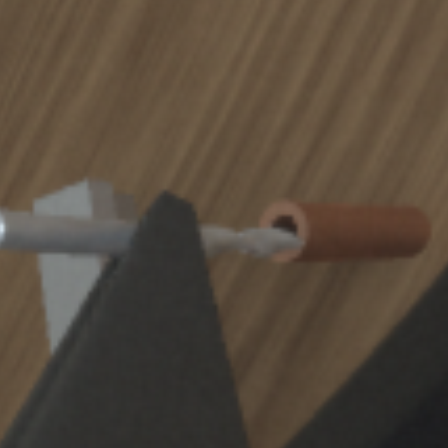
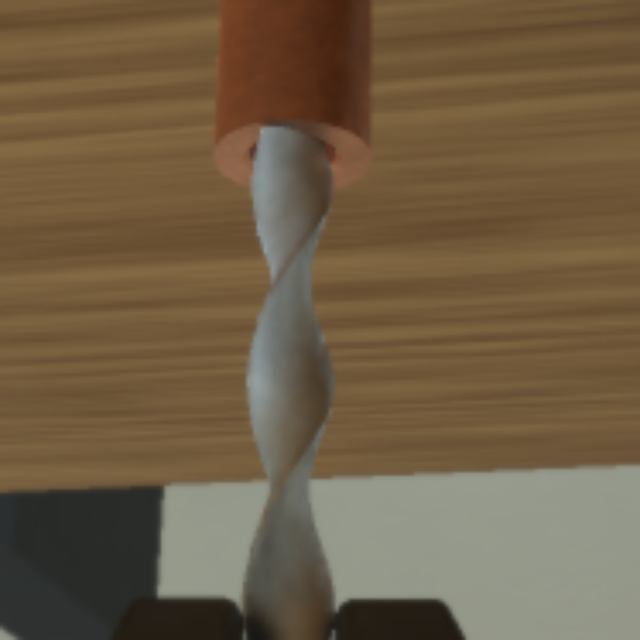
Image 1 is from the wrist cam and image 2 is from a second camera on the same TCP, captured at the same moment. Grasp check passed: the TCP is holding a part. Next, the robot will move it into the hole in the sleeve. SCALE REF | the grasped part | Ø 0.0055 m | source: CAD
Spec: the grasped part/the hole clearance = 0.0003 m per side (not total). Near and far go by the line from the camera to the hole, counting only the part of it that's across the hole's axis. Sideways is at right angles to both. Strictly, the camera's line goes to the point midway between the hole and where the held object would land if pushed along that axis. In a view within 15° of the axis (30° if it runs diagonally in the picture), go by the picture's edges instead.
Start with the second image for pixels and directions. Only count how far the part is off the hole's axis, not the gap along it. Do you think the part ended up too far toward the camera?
Yes
